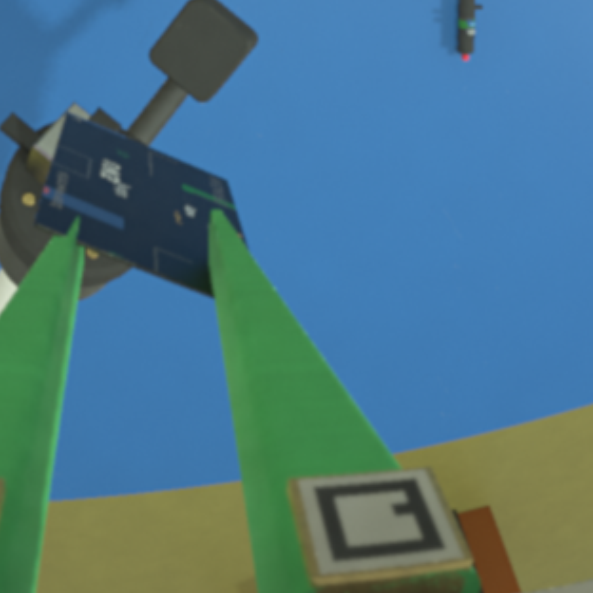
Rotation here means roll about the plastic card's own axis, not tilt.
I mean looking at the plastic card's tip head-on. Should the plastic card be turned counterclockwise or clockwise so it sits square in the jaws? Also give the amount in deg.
Clockwise, 24°

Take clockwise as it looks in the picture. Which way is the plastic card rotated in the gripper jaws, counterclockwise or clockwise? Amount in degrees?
Clockwise, 24°

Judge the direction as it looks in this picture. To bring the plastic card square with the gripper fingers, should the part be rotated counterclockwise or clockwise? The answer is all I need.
Counterclockwise

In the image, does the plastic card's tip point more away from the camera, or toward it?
Away

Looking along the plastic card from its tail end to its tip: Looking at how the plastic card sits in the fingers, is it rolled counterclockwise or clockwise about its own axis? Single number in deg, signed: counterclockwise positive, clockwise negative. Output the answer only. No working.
-24
